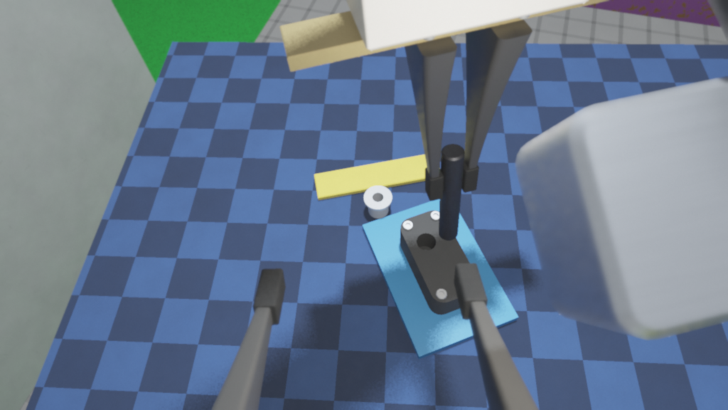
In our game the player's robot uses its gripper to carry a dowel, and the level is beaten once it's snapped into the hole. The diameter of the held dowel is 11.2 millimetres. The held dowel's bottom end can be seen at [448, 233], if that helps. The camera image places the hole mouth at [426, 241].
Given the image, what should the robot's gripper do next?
Swing the dowel's back end 4° right and 5° towards the camera, pivoting on its lower end. Move the dowel 12.1 mm left and 3.0 mm away from the camera. Then guide it straight in.
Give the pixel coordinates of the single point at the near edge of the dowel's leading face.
[447, 240]
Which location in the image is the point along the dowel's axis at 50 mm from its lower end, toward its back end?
[451, 177]
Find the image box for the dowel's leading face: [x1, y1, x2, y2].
[440, 227, 456, 240]
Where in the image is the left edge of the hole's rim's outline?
[416, 240]
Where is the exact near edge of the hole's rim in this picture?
[424, 250]
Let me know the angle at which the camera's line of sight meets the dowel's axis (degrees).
35°
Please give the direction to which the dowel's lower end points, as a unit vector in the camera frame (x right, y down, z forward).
[0.09, 0.62, 0.78]
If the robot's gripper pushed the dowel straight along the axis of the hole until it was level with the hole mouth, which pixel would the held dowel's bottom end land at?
[444, 249]
